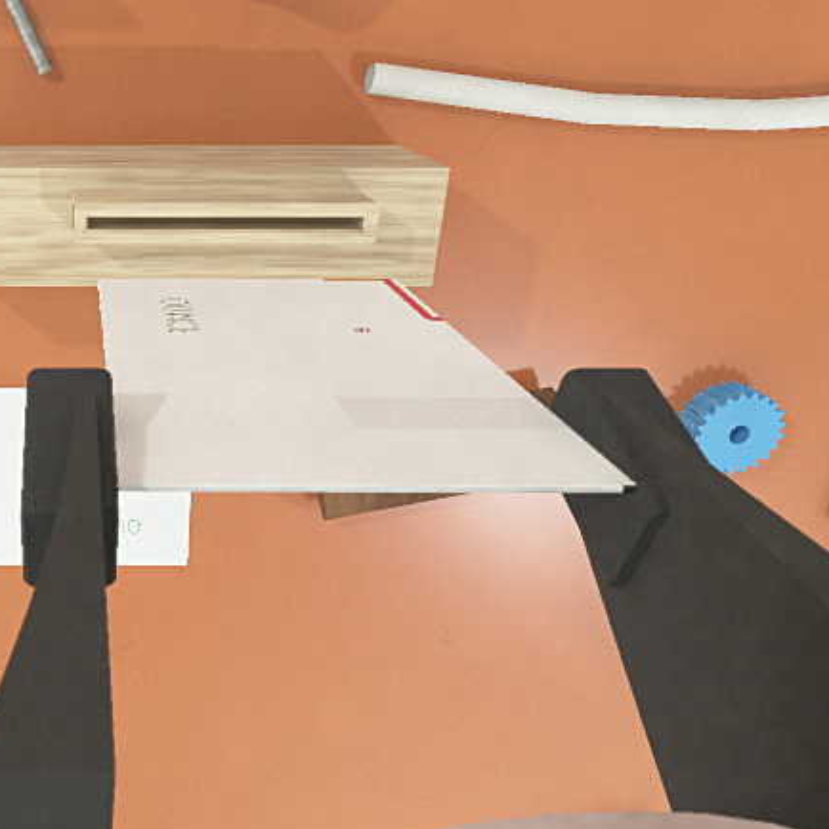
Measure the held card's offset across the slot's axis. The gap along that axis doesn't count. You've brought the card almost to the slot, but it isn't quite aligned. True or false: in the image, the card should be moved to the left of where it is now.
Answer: True
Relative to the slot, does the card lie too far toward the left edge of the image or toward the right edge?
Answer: It lies too far toward the right edge.
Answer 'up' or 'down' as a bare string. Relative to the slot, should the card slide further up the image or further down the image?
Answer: up
